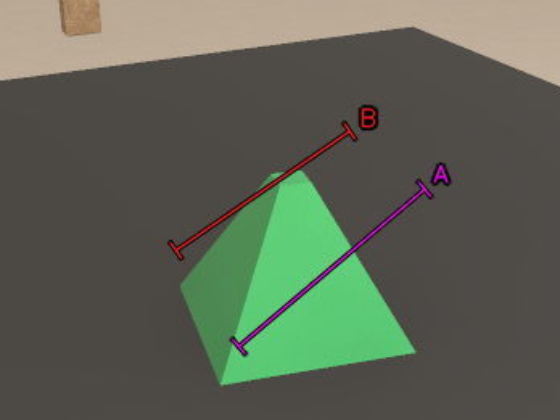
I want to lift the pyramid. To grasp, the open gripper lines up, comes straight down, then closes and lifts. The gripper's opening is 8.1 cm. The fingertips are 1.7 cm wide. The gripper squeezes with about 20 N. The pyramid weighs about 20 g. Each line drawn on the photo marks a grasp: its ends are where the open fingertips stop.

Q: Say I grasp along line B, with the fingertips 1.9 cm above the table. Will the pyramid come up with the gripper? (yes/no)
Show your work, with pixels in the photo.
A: Open fingertips: [175, 250] and [349, 131]
Way in: clear.
The fingers overlap it by 0.6 cm from their tips.
They only catch its edge, so the first finger pushes it aside.
Answer: no
